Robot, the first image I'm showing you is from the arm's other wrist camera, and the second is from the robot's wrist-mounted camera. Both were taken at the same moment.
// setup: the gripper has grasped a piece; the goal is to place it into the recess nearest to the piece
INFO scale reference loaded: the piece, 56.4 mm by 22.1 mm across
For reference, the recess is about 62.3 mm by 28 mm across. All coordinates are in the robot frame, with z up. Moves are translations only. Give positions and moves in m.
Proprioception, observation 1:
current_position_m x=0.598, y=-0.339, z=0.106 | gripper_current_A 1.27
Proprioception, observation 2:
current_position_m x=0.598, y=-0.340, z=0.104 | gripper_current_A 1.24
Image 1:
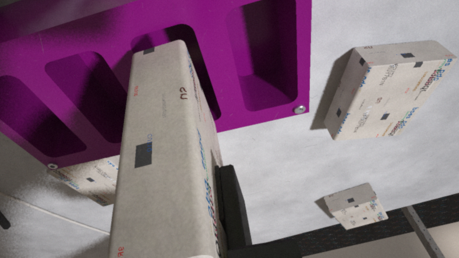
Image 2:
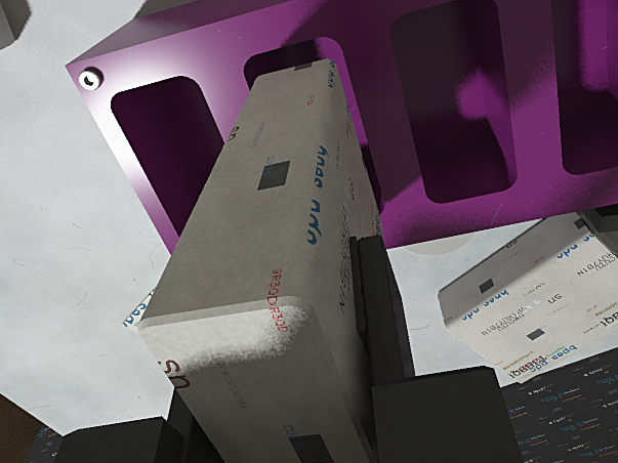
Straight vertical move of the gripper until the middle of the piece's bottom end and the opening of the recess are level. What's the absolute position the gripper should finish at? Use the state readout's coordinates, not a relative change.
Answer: x=0.598, y=-0.340, z=0.097
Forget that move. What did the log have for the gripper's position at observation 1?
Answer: x=0.598, y=-0.339, z=0.106
